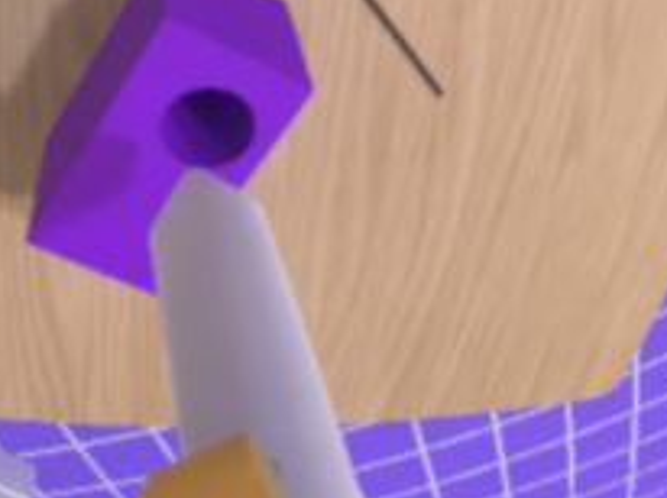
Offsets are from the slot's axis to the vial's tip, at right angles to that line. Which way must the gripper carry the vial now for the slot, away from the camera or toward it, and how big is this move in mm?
Away from the camera, 5.0 mm.

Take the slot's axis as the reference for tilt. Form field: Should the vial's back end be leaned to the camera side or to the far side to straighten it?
The back end should be leaned 4° to the far side.

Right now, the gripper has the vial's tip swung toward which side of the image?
Left

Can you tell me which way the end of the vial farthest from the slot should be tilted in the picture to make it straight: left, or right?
Left

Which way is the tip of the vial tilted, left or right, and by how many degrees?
Left, 6 degrees

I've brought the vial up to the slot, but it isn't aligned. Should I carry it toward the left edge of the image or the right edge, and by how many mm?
The right edge, 3.5 mm

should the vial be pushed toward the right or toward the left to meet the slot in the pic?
toward the right
